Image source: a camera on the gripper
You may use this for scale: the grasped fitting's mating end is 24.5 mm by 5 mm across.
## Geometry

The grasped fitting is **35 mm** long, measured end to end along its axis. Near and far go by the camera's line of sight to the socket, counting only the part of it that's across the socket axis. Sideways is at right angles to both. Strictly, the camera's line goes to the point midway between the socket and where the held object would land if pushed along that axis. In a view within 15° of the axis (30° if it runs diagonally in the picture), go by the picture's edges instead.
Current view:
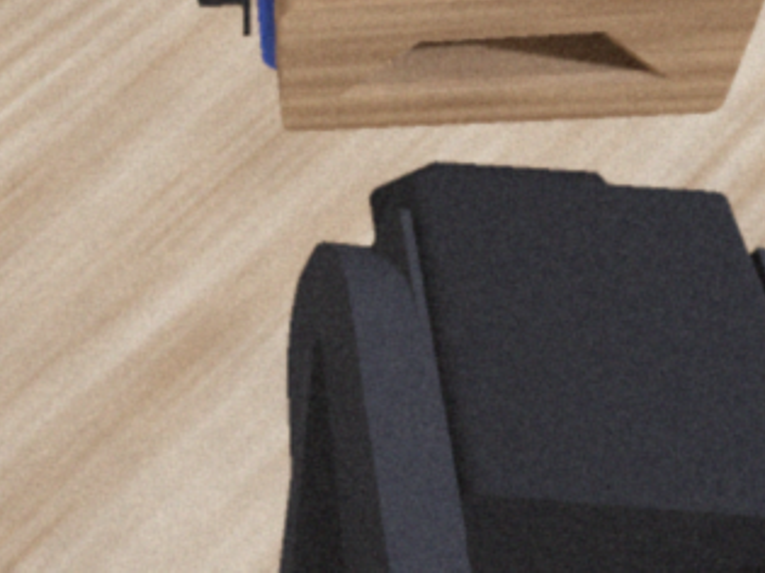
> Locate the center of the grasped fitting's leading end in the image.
(508, 181)

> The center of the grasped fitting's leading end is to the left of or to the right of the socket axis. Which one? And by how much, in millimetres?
Left, 2 mm

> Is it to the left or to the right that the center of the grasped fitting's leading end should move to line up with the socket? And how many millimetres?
Right, 2 mm

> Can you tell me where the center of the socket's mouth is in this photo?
(506, 63)

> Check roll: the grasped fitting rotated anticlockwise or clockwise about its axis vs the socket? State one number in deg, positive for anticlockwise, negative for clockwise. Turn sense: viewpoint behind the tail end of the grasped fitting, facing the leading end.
-10

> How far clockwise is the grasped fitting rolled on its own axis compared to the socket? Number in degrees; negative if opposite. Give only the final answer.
10

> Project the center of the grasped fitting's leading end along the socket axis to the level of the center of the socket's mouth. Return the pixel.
(485, 87)

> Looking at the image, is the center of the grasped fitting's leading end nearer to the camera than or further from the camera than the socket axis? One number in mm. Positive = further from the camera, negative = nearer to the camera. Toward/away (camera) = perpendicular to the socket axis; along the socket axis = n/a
3

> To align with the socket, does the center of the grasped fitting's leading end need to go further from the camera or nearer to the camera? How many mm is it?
Nearer, 3 mm

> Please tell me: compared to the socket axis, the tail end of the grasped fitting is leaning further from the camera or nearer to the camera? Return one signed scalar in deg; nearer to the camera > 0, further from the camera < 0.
1
